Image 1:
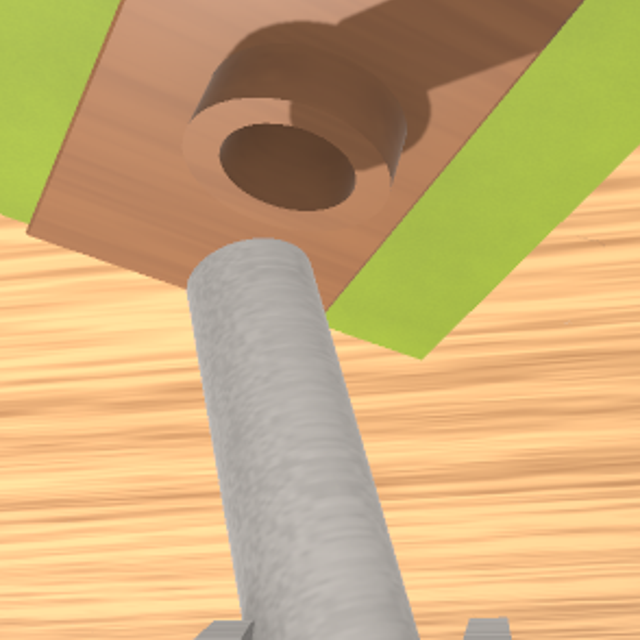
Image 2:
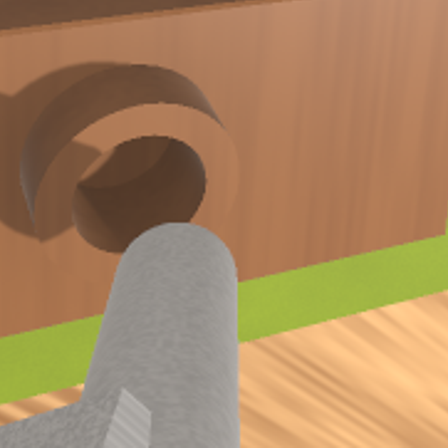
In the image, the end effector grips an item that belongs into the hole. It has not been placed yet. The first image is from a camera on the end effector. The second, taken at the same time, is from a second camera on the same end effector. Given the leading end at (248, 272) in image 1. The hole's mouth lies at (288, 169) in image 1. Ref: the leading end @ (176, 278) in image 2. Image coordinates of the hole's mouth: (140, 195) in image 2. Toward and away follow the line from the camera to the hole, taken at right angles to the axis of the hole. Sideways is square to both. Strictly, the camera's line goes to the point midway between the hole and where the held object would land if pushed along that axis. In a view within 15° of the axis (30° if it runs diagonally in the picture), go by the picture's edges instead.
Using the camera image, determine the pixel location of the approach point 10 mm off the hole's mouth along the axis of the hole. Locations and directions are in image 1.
(270, 216)

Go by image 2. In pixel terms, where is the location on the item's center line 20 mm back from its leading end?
(169, 333)

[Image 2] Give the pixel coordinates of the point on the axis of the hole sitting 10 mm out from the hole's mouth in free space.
(157, 232)

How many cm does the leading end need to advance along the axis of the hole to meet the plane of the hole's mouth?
2.1 cm

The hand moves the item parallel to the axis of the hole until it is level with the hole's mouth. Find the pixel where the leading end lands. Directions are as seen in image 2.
(139, 195)

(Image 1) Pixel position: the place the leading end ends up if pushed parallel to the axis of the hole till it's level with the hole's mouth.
(288, 169)

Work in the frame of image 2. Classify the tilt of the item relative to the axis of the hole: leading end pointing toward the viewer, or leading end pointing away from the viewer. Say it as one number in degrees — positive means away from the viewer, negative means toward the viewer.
26

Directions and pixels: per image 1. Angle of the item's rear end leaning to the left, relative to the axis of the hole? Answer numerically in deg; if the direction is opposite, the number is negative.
-22
